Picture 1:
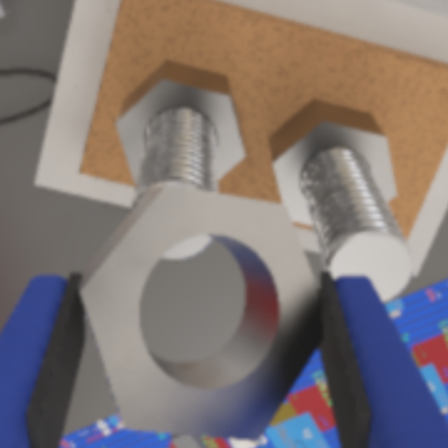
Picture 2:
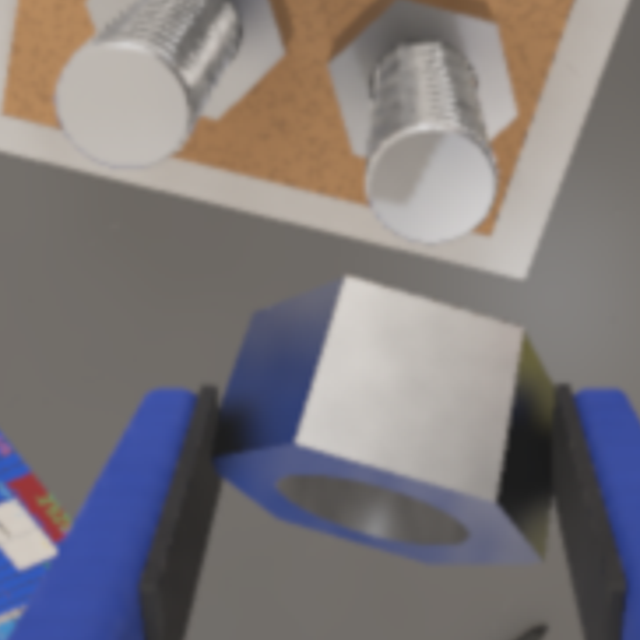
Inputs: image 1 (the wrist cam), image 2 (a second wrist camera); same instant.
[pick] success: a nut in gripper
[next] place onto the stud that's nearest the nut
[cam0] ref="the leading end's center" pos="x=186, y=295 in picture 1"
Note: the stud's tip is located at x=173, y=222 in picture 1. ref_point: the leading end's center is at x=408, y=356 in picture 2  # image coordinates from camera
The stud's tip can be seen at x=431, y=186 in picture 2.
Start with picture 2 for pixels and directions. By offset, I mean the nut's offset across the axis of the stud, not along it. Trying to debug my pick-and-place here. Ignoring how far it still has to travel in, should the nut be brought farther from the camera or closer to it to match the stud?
Closer
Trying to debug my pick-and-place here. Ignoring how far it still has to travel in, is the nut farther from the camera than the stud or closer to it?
Farther
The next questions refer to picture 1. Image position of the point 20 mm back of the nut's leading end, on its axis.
x=210, y=309
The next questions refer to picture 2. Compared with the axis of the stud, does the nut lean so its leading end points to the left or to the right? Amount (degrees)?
Right, 15°
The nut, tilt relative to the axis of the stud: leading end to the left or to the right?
Right
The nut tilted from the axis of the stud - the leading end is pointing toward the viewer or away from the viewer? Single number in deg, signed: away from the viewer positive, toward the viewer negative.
-31
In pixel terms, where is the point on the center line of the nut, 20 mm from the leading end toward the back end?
x=372, y=508
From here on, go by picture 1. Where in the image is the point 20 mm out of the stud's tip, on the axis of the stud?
x=169, y=271
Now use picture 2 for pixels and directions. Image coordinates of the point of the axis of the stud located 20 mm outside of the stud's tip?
x=436, y=244
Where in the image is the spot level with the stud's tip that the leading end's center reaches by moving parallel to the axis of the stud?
x=405, y=224
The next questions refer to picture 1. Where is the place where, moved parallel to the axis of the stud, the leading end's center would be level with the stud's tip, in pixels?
x=190, y=197
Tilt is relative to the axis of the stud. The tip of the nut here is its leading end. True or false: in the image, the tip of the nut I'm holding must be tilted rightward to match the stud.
True
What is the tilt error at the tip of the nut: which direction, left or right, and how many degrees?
Left, 11°
